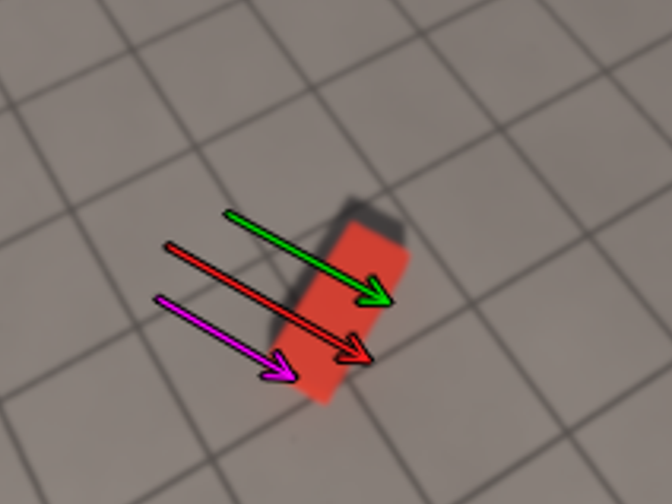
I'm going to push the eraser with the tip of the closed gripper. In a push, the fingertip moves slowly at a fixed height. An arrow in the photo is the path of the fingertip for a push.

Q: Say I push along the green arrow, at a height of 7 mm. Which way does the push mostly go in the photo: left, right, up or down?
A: right

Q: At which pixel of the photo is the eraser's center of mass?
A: [339, 311]

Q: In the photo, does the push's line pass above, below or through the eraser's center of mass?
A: Above it

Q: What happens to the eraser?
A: It slides, and turns clockwise by about 55° (seen from above).
